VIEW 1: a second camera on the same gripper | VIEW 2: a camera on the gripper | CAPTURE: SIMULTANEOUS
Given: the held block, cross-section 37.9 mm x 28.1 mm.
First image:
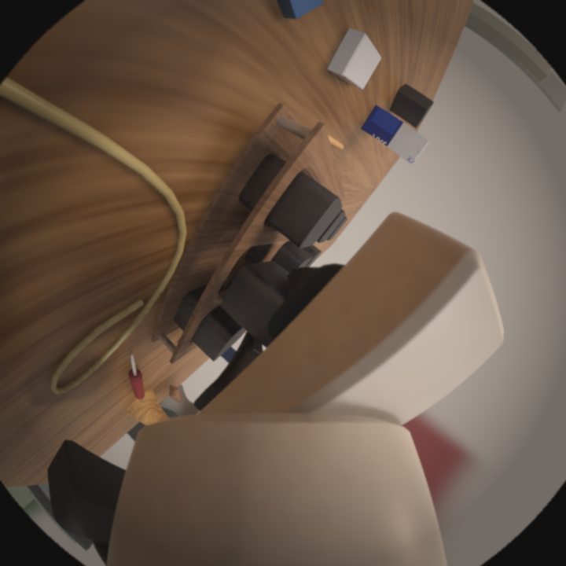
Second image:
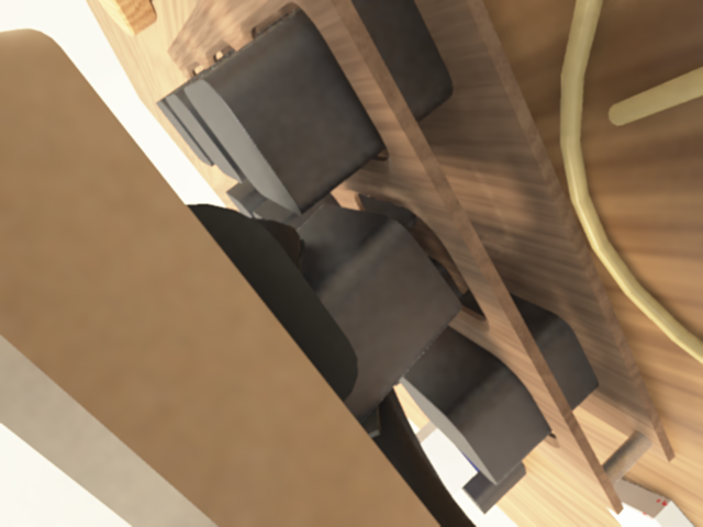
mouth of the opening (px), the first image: (249, 268)
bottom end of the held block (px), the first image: (248, 282)
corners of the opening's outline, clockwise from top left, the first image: (246, 249), (278, 244), (251, 281), (215, 299)
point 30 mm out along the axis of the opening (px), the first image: (290, 304)
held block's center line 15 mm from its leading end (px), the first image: (269, 299)
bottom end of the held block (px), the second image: (387, 253)
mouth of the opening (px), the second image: (410, 256)
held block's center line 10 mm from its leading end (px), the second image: (357, 284)
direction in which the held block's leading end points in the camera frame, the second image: [0.68, -0.70, 0.21]
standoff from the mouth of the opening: 4.9 mm
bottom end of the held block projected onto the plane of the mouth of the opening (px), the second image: (403, 240)
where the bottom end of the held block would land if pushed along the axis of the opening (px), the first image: (242, 277)
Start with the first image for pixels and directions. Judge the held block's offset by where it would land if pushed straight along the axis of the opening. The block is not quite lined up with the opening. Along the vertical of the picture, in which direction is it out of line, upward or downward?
Downward
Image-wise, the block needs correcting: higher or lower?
Higher
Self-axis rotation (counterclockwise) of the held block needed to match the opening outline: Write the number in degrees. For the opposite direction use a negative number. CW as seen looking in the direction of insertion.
0
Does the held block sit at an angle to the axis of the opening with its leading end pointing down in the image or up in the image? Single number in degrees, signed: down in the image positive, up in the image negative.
+1
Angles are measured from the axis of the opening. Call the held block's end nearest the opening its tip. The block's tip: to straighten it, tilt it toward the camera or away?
Toward, by 7°.
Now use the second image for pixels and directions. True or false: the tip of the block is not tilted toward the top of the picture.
False
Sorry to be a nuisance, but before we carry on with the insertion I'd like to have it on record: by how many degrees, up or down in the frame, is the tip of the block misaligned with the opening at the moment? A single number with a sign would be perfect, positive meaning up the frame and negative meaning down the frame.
+6°
